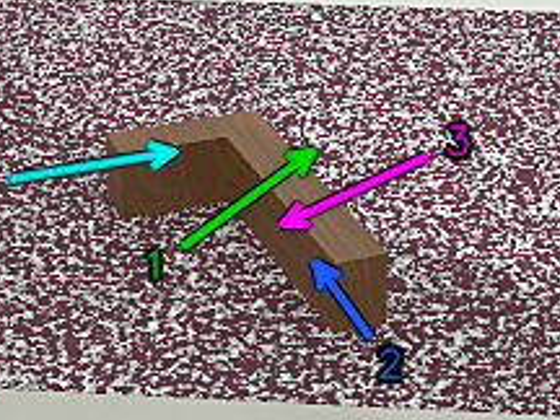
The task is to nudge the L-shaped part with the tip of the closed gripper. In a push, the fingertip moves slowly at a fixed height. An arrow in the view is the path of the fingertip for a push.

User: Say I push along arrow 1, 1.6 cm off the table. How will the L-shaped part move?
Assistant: It slides, and turns counterclockwise by about 45° (seen from above).
